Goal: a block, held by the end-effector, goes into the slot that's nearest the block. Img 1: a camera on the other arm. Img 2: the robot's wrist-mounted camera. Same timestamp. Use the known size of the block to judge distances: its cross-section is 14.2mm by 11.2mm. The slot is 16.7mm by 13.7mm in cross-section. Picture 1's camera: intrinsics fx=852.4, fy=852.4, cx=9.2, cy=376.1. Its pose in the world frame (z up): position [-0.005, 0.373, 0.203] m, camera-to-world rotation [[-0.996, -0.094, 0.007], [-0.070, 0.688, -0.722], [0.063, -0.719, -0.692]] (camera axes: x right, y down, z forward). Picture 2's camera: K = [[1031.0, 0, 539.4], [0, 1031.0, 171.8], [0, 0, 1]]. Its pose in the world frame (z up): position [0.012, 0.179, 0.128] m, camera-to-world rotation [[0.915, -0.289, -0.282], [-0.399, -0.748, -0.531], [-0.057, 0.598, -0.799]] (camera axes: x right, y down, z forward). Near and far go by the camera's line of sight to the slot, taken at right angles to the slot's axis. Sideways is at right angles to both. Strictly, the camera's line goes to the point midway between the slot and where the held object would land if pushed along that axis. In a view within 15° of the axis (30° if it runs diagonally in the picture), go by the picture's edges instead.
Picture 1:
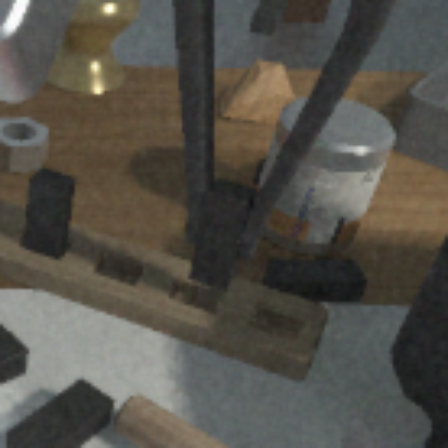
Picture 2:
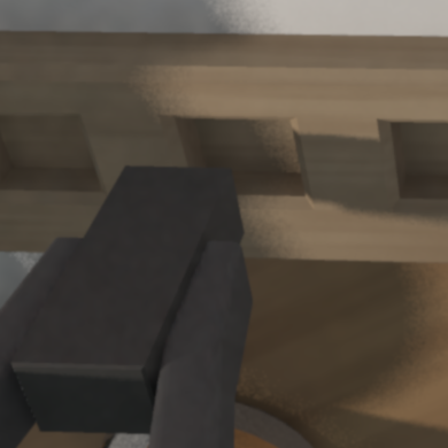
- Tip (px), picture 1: [211, 277]
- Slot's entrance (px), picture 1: [196, 293]
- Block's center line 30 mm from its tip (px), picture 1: [229, 205]
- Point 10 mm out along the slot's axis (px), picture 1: [202, 271]
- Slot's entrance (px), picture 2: [238, 164]
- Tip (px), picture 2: [186, 198]
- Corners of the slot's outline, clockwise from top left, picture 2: [171, 123], [287, 125], [303, 202], [192, 200]
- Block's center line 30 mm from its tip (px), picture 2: [108, 362]
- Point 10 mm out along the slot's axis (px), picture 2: [217, 207]
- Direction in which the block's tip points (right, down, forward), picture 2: [0.02, -0.60, 0.80]
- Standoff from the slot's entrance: 9.8 mm
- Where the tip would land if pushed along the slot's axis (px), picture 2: [209, 156]
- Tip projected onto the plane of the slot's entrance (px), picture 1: [205, 298]

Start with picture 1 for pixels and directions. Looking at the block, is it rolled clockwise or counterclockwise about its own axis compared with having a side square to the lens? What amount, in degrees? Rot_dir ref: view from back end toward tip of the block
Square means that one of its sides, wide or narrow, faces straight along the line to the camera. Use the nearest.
Unclear from this view: probably between 37° clockwise and 4° clockwise. A closer look or another angle would help.

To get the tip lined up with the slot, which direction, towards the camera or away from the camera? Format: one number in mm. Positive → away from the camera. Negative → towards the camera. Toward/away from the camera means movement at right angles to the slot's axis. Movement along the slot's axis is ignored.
1.8

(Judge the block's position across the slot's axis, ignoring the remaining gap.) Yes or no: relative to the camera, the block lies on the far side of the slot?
No

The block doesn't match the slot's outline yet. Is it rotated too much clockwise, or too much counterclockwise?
It's rotated too much clockwise.

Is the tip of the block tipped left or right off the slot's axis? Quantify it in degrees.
Right, 2°

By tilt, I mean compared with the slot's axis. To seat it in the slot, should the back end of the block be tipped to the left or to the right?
right

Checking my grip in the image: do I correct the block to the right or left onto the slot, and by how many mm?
Left, 3.8 mm

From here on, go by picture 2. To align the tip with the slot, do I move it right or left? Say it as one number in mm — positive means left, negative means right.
-4.1

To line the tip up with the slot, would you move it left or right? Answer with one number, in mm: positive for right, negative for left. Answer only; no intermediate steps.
4.1

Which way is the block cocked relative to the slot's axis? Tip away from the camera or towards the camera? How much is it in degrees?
Away, 1°

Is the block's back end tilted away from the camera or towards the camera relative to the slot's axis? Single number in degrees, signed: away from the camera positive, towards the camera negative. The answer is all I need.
-1
